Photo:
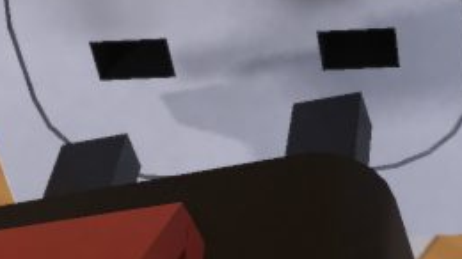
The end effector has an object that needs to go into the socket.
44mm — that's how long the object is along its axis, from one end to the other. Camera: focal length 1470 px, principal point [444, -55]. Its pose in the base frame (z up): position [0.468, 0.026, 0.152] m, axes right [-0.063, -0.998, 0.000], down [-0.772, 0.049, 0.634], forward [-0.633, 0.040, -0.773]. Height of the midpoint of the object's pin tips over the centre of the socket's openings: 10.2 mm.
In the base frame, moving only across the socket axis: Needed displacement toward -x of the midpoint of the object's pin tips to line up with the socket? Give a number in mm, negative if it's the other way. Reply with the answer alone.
0

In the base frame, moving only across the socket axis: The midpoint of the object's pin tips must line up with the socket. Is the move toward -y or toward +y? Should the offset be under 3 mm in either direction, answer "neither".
neither

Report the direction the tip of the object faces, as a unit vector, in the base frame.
[-0.15, 0.00, -0.99]

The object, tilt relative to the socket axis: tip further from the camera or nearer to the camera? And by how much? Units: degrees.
8 degrees further

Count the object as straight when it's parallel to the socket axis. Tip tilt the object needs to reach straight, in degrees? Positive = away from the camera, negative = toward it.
-8°

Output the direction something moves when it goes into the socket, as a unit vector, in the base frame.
[0.00, 0.00, -1.00]

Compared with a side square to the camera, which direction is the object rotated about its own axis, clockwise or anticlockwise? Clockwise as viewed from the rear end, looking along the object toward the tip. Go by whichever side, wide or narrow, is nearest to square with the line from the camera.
anticlockwise

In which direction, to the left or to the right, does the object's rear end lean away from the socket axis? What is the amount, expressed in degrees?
2 degrees left

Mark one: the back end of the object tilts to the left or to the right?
left

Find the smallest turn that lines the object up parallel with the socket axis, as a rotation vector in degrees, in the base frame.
[0, -8, 0]

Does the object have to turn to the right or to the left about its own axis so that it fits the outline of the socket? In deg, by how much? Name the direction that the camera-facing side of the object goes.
9 degrees right

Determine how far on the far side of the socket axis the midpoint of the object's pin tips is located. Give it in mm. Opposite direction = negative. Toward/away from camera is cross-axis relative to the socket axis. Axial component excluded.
0

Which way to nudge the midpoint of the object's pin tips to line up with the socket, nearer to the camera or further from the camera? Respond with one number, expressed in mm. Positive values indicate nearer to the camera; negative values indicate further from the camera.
0
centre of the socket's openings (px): [245, 54]
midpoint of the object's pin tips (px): [216, 132]
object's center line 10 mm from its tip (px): [200, 204]
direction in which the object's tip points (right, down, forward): [0.01, -0.51, 0.86]
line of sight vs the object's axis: 39 degrees
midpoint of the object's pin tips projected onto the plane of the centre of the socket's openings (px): [229, 54]
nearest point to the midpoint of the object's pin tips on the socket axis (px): [233, 131]
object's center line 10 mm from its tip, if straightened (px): [203, 217]
